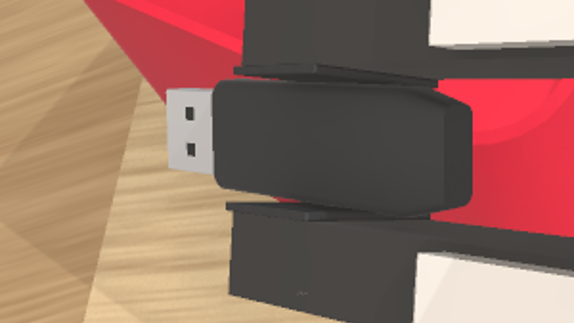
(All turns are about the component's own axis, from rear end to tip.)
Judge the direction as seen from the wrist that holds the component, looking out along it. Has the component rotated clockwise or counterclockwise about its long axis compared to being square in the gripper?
counterclockwise
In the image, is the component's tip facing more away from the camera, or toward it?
away
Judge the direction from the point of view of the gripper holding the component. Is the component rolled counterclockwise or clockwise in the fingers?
counterclockwise
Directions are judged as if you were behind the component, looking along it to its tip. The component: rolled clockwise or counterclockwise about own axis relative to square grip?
counterclockwise
